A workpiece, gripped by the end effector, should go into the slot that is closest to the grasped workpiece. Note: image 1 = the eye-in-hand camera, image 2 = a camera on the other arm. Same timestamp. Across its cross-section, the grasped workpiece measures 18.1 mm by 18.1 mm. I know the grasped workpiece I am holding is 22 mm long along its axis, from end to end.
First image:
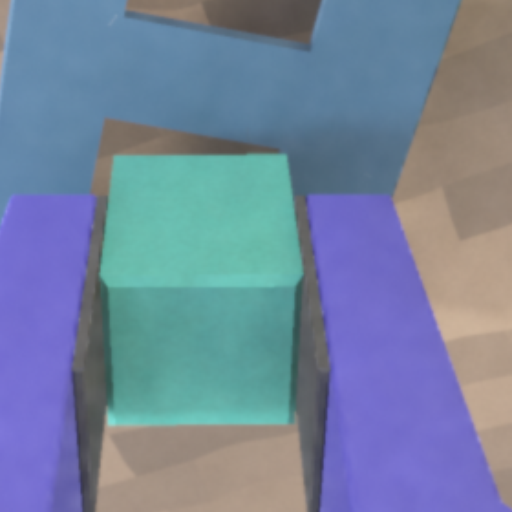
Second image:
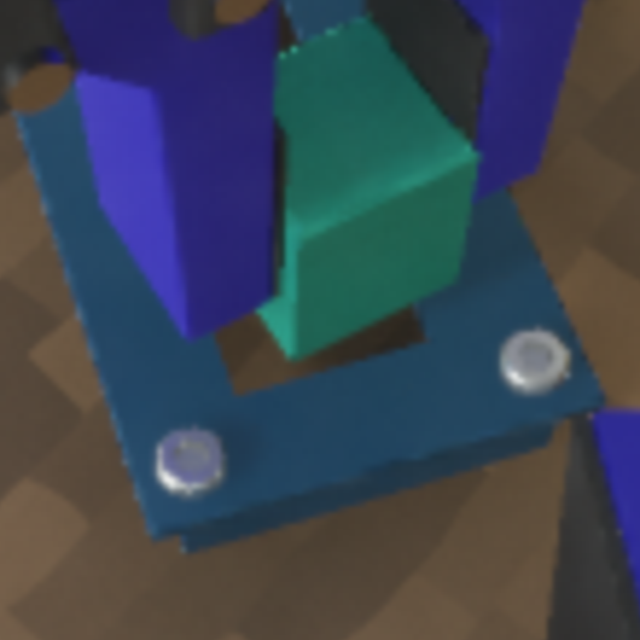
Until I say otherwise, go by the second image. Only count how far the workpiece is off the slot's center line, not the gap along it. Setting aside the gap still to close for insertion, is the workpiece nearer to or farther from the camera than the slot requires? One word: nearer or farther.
farther

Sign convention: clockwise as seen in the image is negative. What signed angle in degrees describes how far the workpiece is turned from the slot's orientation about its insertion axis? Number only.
12

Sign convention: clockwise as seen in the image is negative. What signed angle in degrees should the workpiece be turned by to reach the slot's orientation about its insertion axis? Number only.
-12

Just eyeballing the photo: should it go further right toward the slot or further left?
It should go further left.

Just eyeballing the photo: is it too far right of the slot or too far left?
It's too far right.

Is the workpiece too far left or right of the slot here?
right
